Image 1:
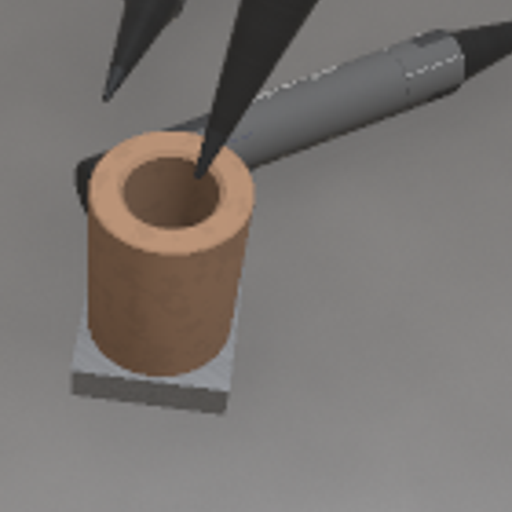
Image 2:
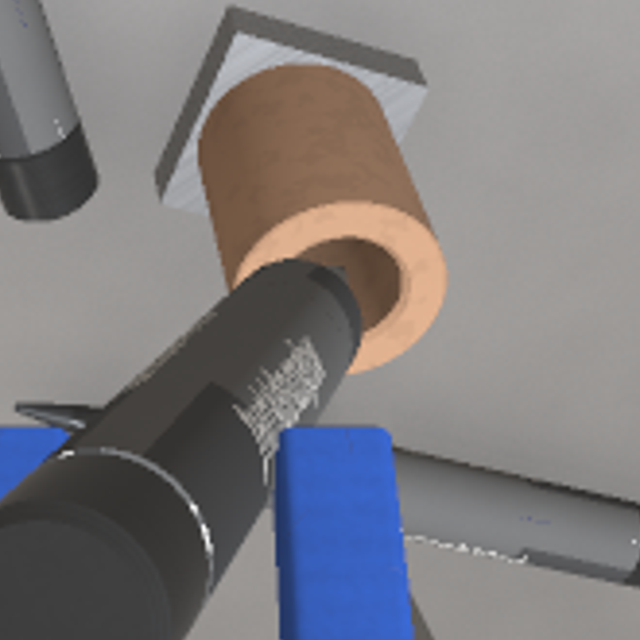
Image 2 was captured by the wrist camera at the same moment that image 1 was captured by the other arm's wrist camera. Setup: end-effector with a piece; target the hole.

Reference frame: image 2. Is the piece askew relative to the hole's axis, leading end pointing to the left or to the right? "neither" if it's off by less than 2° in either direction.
Right
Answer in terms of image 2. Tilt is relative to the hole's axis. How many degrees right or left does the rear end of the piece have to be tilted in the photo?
11° right.
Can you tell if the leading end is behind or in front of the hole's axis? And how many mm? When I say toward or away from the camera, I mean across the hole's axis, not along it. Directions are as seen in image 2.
4.5 mm in front
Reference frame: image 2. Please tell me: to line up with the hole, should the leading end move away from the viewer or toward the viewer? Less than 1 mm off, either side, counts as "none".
Away
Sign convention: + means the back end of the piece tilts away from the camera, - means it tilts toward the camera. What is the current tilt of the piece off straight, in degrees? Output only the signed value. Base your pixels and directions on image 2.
-31
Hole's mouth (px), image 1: (171, 188)
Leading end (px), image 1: (197, 177)
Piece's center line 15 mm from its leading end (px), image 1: (235, 92)
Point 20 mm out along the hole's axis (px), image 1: (180, 97)
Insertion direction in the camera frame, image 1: [0.04, 0.52, 0.86]
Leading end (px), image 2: (340, 270)
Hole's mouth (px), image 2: (340, 294)
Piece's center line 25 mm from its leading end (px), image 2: (308, 308)
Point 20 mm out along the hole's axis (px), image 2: (373, 395)
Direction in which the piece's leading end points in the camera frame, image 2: [0.23, -0.10, 0.97]
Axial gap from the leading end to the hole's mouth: 1.1 mm
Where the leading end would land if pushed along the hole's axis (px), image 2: (338, 265)
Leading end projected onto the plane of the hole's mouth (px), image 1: (196, 181)
